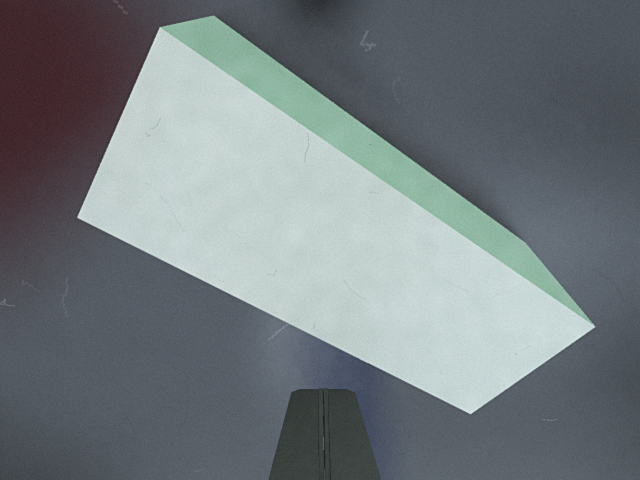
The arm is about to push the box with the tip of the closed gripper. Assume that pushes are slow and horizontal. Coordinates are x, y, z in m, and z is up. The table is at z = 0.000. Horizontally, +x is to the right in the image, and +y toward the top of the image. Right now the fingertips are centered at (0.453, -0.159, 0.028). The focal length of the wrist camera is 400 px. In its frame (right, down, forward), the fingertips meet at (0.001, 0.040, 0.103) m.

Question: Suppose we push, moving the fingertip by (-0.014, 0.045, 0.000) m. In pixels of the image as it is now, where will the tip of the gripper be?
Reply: (250, 245)

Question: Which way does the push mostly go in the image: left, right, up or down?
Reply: up

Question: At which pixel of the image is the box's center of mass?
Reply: (353, 233)

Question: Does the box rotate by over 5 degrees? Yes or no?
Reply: Yes
